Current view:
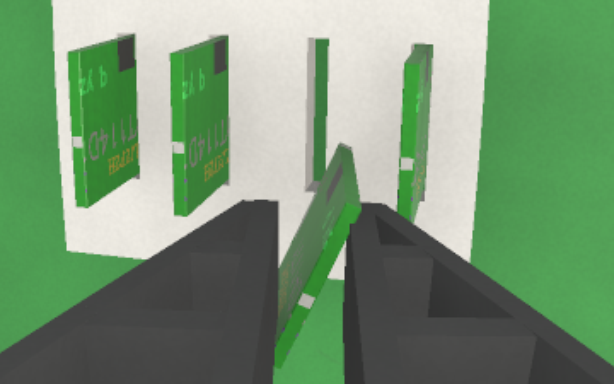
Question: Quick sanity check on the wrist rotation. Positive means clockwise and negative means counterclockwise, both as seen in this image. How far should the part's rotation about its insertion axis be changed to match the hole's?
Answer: -23°

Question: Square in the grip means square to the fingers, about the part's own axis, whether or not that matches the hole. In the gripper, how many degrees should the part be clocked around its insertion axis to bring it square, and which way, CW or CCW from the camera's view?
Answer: 23° CCW

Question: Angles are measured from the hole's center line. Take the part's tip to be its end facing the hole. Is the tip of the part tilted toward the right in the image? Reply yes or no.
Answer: no

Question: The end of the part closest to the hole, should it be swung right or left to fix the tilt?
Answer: It should be swung right.

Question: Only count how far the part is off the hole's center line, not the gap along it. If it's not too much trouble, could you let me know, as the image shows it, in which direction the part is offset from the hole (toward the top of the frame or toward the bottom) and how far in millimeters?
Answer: Toward the bottom of the frame, 14.5 mm

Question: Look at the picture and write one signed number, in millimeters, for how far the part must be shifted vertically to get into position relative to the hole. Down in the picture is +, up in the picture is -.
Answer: -14.5 mm

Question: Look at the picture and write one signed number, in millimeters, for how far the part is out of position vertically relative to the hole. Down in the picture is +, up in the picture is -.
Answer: +14.5 mm
